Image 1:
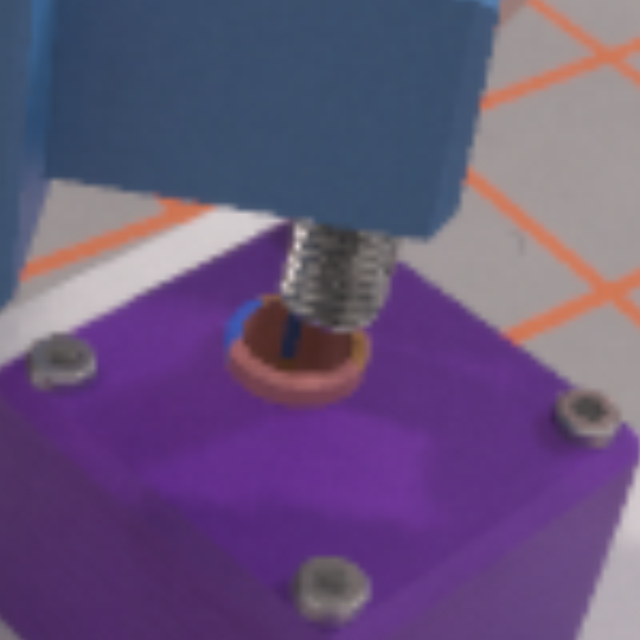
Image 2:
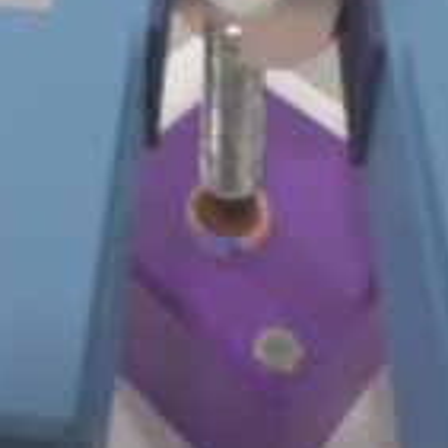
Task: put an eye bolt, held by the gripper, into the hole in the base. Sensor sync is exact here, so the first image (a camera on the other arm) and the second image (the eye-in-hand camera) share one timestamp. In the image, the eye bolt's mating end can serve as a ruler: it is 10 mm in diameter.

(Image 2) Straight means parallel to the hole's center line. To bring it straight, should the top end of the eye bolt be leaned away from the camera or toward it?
Lean it 5 degrees toward the camera.
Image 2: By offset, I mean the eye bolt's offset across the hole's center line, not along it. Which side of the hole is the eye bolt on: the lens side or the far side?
the far side
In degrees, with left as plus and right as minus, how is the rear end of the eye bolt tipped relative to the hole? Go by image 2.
+2°
